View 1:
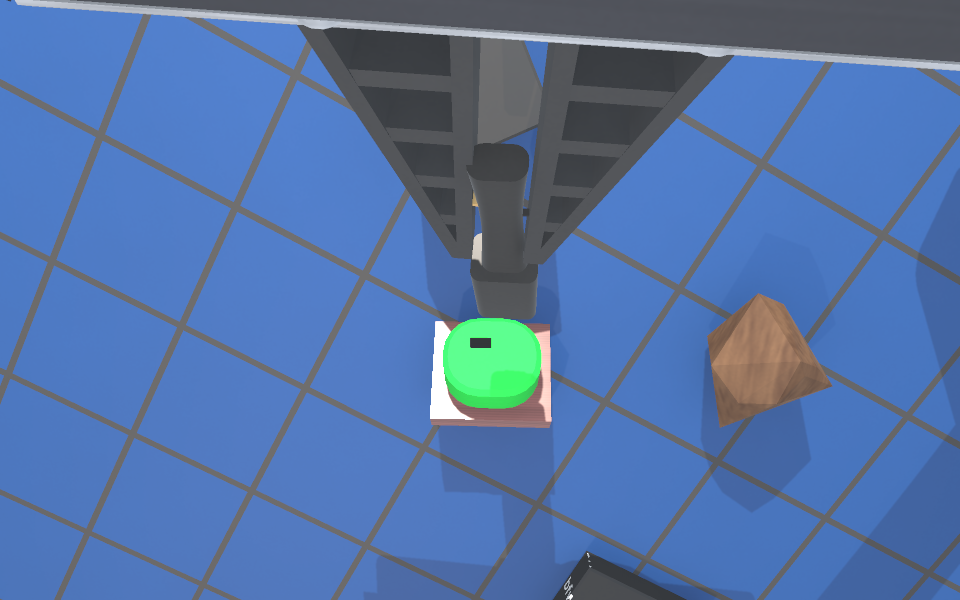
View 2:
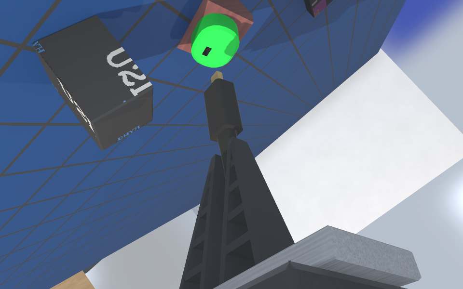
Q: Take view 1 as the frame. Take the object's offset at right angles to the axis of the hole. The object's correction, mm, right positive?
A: -6.1 mm
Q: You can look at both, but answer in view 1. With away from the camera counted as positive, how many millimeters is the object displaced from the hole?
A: -0.7 mm
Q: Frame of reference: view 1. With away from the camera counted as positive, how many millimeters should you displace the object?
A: 0.7 mm
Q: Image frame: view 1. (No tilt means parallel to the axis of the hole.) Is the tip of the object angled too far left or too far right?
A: Too far right
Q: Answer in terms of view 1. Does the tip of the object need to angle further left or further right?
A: Further left
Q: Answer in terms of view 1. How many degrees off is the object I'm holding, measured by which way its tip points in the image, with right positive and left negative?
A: 2.8°
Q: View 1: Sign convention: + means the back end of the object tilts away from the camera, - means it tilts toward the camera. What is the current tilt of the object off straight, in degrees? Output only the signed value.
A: -7.2
